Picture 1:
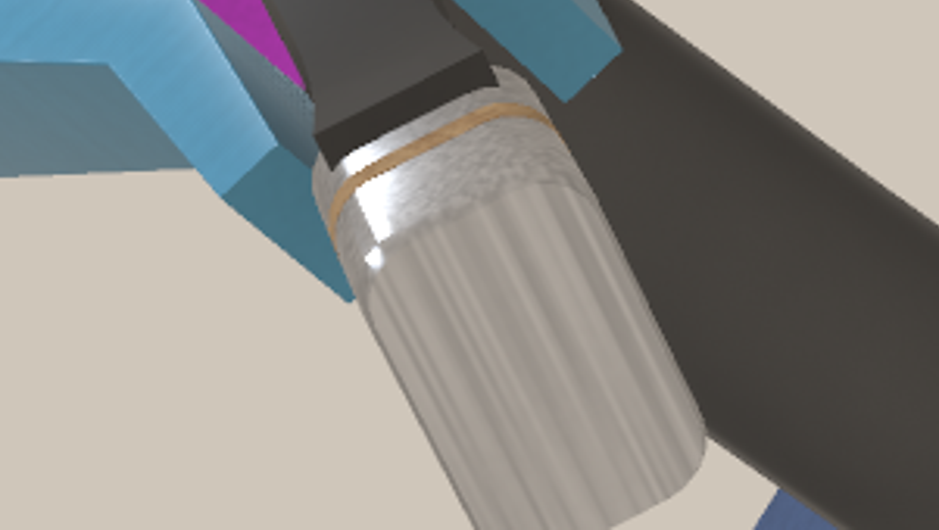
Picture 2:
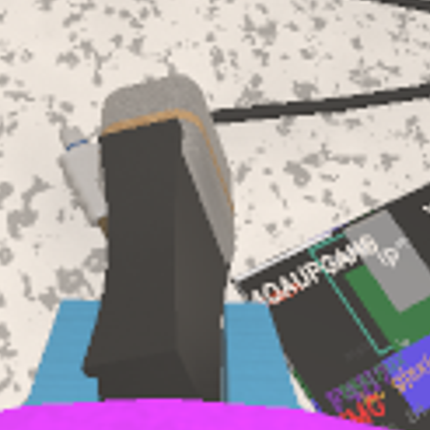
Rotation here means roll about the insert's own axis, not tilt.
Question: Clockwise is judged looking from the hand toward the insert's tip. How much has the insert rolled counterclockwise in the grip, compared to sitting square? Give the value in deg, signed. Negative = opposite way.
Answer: 18
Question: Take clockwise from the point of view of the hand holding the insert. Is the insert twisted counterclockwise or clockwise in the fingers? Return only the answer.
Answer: counterclockwise
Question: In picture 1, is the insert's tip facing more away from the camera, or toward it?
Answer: toward
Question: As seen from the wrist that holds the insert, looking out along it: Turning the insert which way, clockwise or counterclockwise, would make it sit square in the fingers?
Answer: clockwise
